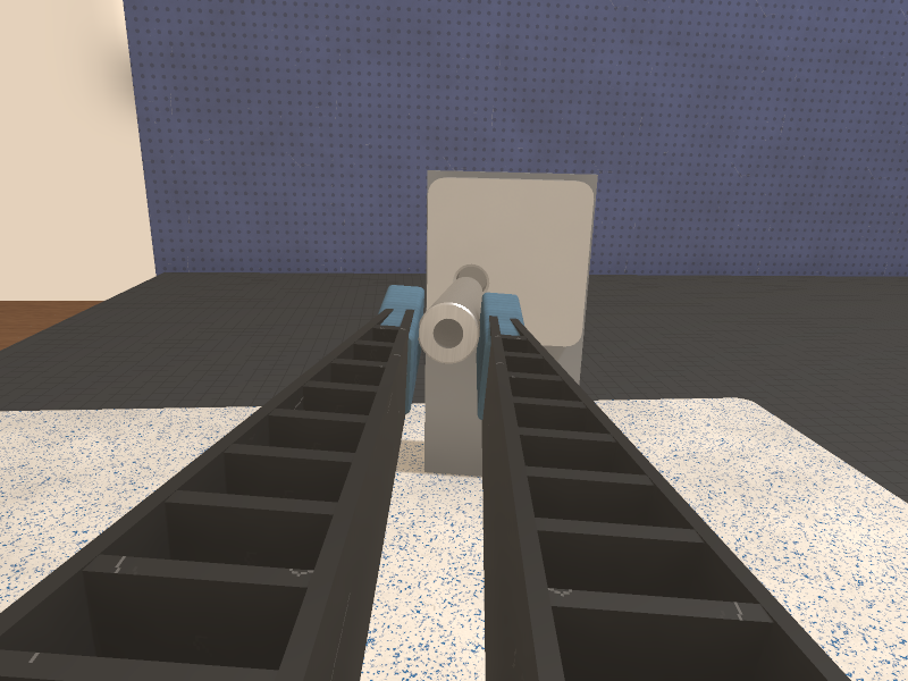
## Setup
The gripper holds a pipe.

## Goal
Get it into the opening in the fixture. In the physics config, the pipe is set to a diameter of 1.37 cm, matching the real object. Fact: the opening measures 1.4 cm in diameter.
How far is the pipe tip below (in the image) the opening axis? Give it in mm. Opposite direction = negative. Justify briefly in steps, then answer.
Tip at x=465, y=293, opening at x=471, y=282
Gap along the axis ≈ 28.9 mm
Pushed straight in, it lands at x=471, y=280
Its miss has a component of 1.8 px up in the image
Scale that way ≈ 2.2 px/mm
Offset = 1.8 / 2.2 = 0.8 mm
So: -0.8
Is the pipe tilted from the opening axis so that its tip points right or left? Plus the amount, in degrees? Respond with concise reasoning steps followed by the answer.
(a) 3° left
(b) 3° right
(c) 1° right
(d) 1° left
Tip at x=465, y=293
50 mm back along its center line: x=460, y=306
If it were straight, that would be at x=452, y=326
The difference has a component of 7.7 px right
At about 3.11 px/mm, that's 7.7 / 3.11 = 2.5 mm
Its tail end leans asin(2.5 / 50) = 3° that way, so its tip points left
So: a
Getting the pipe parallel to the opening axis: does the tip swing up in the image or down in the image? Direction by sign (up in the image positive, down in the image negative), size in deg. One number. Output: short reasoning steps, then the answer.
Tip at x=465, y=293
50 mm back along its center line: x=460, y=306
If it were straight, that would be at x=452, y=326
The difference has a component of 19.5 px up in the image
At about 3.03 px/mm, that's 19.5 / 3.03 = 6.4 mm
Its tail end leans asin(6.4 / 50) = 7° that way, so its tip points down in the image
So: 7
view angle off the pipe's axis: 5°
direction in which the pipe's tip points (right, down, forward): [0.05, -0.16, 0.99]
